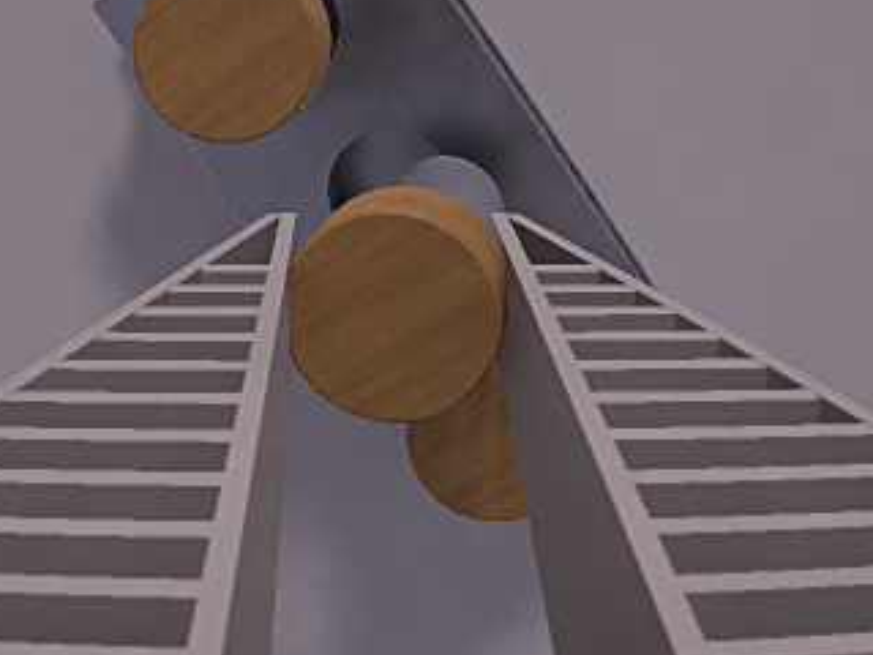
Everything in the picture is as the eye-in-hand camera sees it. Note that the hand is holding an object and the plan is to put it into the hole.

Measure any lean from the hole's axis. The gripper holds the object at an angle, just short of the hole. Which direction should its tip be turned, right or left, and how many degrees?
Left, 3 degrees
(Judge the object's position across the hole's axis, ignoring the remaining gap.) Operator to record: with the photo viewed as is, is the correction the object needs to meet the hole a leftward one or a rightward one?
Leftward
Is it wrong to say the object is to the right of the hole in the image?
No
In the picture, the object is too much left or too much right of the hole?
Too much right
